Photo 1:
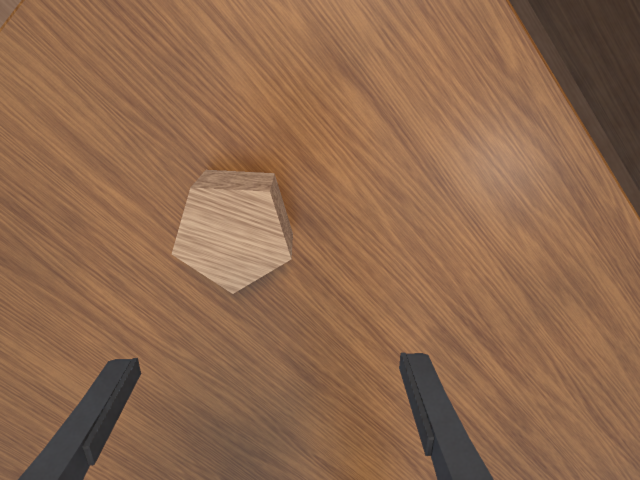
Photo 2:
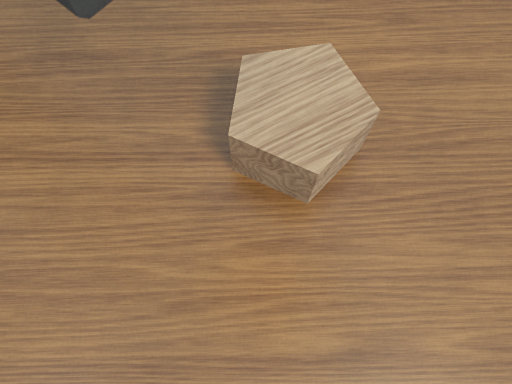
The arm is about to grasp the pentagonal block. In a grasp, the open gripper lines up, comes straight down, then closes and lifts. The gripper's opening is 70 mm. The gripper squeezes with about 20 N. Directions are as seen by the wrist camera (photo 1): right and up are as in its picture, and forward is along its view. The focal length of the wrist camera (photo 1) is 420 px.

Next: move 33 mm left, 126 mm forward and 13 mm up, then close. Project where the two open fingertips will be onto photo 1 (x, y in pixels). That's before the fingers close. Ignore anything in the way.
(177, 276) and (301, 274)

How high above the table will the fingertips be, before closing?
25 mm

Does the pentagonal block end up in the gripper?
No.

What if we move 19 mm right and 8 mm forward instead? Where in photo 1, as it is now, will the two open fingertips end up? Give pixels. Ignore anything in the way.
(218, 356) and (459, 351)

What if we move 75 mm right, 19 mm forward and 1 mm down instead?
(405, 350) and (624, 346)

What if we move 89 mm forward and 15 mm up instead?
(219, 278) and (364, 276)

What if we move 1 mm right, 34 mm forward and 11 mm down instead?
(184, 368) and (383, 364)
